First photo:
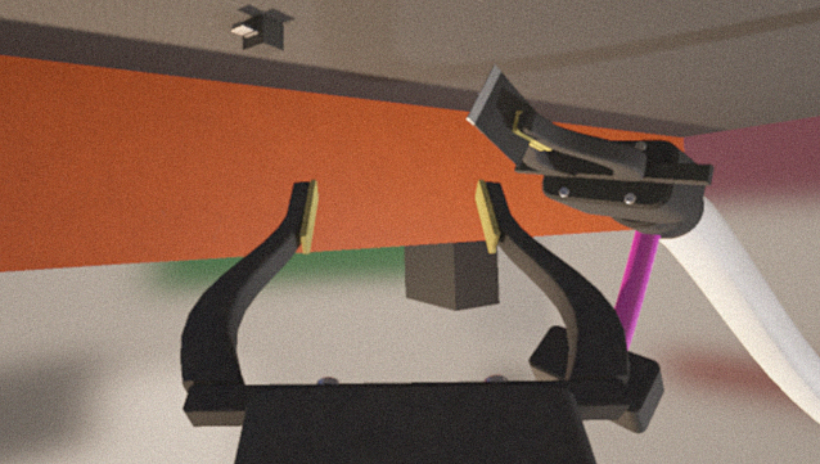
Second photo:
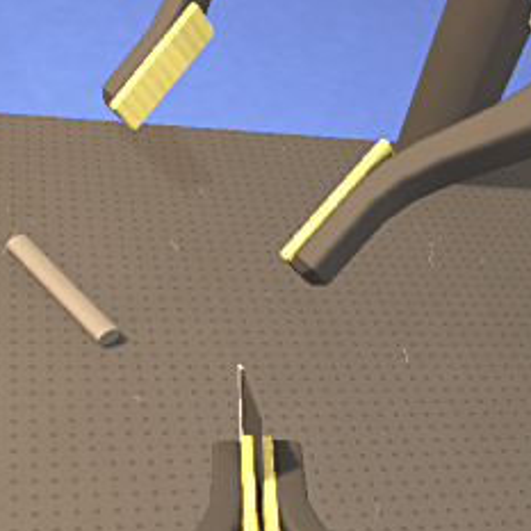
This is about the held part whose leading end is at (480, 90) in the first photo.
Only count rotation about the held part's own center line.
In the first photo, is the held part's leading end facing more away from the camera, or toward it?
toward

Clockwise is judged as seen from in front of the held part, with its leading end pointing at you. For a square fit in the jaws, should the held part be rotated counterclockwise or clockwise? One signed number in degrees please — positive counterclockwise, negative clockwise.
3
